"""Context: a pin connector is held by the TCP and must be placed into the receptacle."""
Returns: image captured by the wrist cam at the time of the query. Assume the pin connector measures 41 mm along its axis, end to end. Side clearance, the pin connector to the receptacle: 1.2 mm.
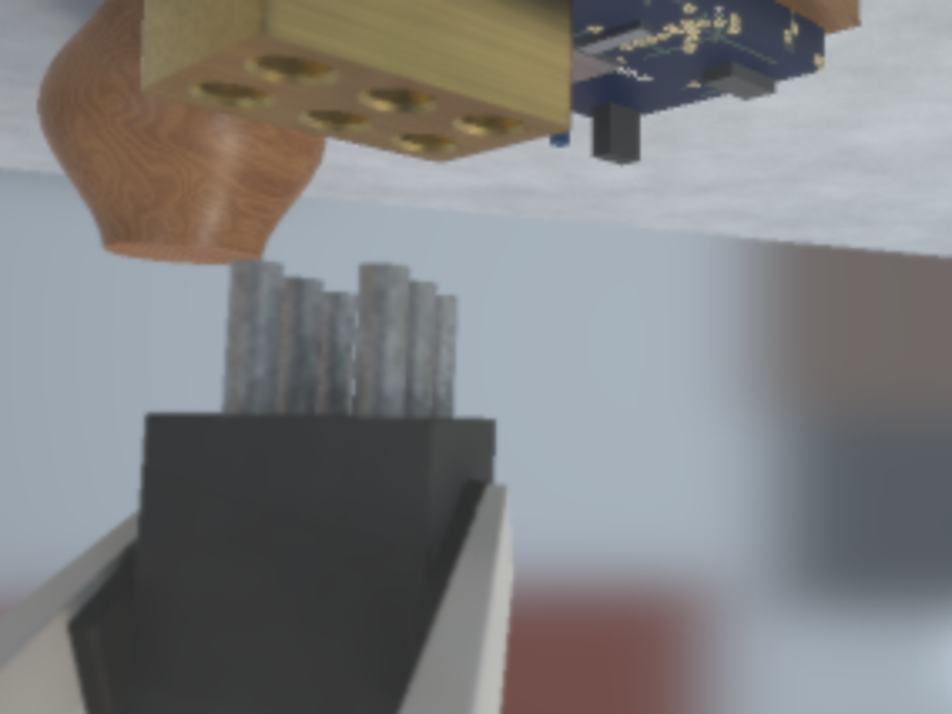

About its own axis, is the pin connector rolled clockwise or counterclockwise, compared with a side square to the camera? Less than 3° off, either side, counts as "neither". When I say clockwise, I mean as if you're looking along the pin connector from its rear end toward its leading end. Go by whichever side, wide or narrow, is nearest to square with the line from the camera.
counterclockwise
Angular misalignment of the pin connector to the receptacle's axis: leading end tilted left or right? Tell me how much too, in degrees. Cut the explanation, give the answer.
right, 1.0°
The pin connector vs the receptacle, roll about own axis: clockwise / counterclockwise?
clockwise
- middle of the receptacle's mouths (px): [367, 111]
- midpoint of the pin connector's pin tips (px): [357, 281]
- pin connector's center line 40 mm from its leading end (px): [339, 663]
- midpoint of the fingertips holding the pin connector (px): [349, 524]
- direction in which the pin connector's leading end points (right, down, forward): [0.03, -1.00, 0.07]
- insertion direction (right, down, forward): [0.01, -1.00, 0.07]
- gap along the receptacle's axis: 18.6 mm
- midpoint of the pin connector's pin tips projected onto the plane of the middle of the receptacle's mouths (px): [363, 110]
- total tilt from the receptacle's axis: 1.0°
